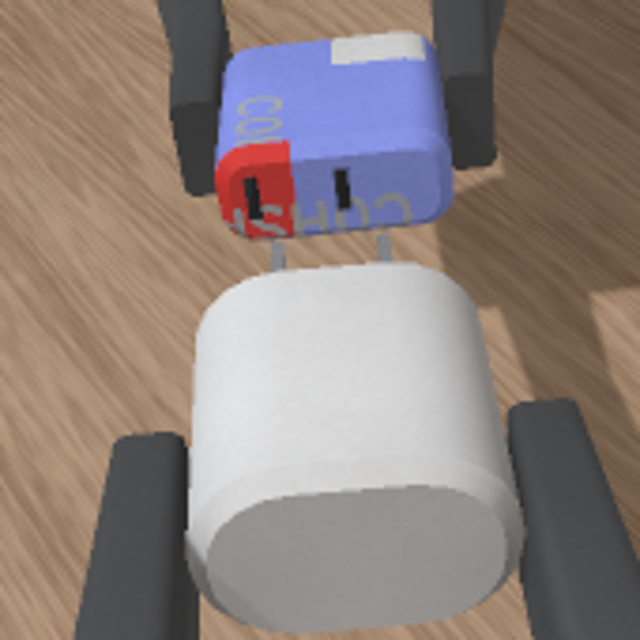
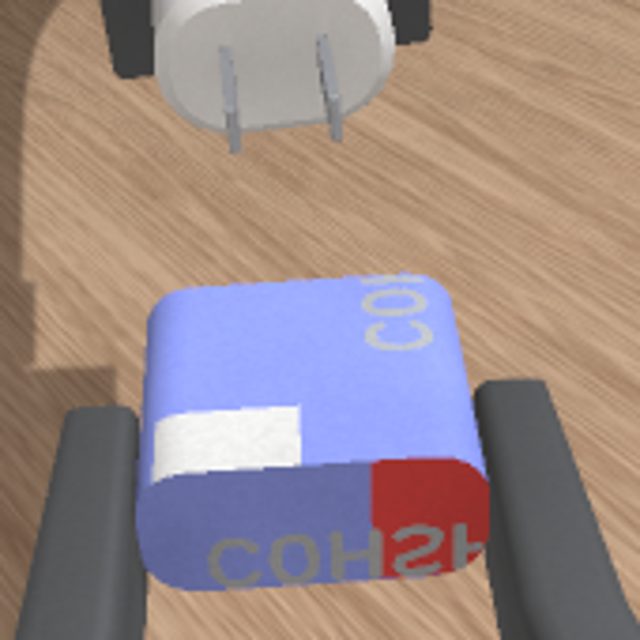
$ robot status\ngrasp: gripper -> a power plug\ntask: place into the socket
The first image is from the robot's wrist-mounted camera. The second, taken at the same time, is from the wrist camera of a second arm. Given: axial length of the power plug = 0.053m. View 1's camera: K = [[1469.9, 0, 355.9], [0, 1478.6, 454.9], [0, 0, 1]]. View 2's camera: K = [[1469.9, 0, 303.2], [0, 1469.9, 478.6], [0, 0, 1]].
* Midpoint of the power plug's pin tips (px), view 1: [331, 259]
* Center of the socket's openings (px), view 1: [297, 194]
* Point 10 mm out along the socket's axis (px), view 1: [297, 232]
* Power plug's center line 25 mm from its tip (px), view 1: [342, 383]
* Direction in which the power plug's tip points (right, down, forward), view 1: [-0.06, -0.64, 0.77]
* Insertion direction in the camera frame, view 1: [-0.02, -0.65, 0.76]
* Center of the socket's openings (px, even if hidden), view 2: [347, 322]
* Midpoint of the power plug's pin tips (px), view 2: [284, 125]
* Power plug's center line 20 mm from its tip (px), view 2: [274, 51]
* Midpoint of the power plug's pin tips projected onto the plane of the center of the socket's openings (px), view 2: [293, 261]
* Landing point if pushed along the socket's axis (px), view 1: [330, 136]
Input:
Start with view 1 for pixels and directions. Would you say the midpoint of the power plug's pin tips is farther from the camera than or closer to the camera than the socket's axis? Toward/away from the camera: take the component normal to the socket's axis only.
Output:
Closer
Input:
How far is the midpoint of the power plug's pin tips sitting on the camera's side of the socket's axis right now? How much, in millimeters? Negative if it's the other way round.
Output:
9
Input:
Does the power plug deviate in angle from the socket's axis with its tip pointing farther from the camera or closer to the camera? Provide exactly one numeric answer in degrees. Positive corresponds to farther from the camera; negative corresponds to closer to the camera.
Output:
1
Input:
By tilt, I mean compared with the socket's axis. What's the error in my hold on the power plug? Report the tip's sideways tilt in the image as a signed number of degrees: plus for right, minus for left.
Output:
-2°
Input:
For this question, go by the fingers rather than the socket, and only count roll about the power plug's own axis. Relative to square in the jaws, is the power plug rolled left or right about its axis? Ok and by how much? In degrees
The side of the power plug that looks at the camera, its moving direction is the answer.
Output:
0°
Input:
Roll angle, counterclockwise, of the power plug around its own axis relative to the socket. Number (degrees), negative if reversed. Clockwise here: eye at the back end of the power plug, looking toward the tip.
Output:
-2
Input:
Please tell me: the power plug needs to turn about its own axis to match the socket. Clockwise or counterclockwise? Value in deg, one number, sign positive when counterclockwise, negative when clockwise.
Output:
2
